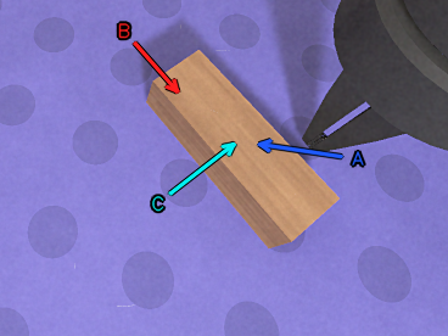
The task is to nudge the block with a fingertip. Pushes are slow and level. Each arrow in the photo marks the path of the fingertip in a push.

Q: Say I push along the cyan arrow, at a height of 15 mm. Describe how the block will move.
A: It slides along with almost no turn.
